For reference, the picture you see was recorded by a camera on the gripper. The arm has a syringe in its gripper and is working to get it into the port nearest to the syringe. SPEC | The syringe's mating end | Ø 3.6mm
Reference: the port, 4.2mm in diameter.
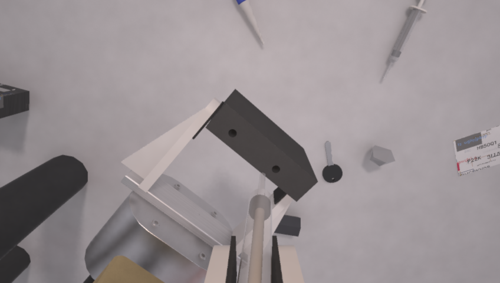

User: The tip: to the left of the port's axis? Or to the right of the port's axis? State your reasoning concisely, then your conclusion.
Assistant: Tip at (262, 175), port at (275, 169)
Gap along the axis ≈ 0.2 mm
Pushed straight in, it lands at (262, 174)
Its miss has a component of 13.7 px to the left
Scale that way ≈ 1.96 px/mm
Offset = 13.7 / 1.96 = 7.0 mm
So: left
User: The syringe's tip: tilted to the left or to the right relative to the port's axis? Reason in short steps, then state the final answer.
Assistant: Tip at (262, 175)
50 mm back along its center line: (257, 240)
If it were straight, that would be at (263, 238)
The difference has a component of 5.9 px to the left
At about 2.92 px/mm, that's 5.9 / 2.92 = 2.0 mm
Its rear end leans asin(2.0 / 50) = 2° that way, so its tip points to the right
So: right
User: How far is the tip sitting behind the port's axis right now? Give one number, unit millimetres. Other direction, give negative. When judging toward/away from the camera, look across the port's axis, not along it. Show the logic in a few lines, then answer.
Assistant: Tip at (262, 175), port at (275, 169)
Gap along the axis ≈ 0.2 mm
Pushed straight in, it lands at (262, 174)
Its miss has a component of 4.8 px away from the viewer
Scale that way ≈ 1.79 px/mm
Offset = 4.8 / 1.79 = 2.7 mm
So: 2.7
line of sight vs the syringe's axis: 26°
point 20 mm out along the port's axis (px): (278, 187)
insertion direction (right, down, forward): [0.03, -0.32, 0.95]
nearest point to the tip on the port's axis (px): (275, 169)
